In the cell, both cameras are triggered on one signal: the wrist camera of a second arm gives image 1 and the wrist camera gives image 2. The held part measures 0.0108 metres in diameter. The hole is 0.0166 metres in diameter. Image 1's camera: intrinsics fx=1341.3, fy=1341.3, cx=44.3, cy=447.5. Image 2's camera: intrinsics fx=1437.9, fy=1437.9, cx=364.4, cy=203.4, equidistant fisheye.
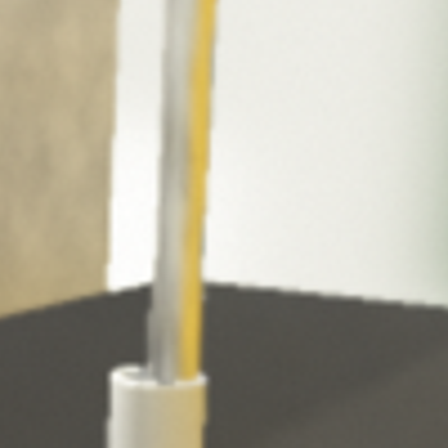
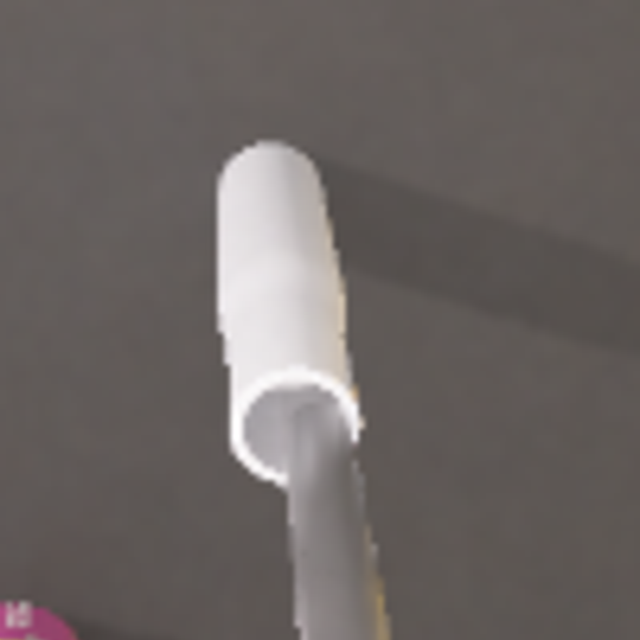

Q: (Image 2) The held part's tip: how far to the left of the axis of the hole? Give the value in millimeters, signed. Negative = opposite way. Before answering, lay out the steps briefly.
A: Tip at (316, 433), hole at (295, 428)
Gap along the axis ≈ 0.1 mm
Pushed straight in, it lands at (316, 433)
Its miss has a component of 20.1 px to the right
Scale that way ≈ 6.5 px/mm
Offset = 20.1 / 6.5 = 3.1 mm
Final answer: -3.1
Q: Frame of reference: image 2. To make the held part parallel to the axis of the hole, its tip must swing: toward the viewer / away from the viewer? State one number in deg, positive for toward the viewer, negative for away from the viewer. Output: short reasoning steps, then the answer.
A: If it were straight, the held part would be seen about 28° from end-on
It's seen about 28° from end-on
Its back end leans 28 - 28 = 0°
Final answer: 0
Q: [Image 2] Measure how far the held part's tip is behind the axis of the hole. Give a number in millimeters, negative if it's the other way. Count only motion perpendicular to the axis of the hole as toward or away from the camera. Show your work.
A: Image 2: tip at (316, 433), hole at (295, 428)
Image 1: tip at (173, 377), hole at (158, 375)
Let g be the gap along the axis, d the offset away from image 2's camera, and s the offset to the right in image 2
s ≈ 3.1 mm
In image 2 it looks 1.2 mm out along the axis: 0.47 g + 0.88 d - 0.01 s = 1.2
In image 1 it looks -0.1 mm out along the axis: 0.98 g - 0.21 d + 0.02 s = -0.1
Solving: g = 0.1 mm, d = 1.3 mm
Final answer: 1.3
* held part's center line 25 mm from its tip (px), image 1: (178, 261)
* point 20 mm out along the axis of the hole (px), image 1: (162, 284)
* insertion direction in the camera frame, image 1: [-0.02, 0.96, 0.27]
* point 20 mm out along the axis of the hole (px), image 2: (302, 493)
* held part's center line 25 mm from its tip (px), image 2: (328, 517)
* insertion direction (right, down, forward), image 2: [-0.10, -0.32, 0.94]
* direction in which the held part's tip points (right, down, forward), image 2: [-0.09, -0.32, 0.94]
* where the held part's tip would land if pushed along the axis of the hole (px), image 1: (173, 377)
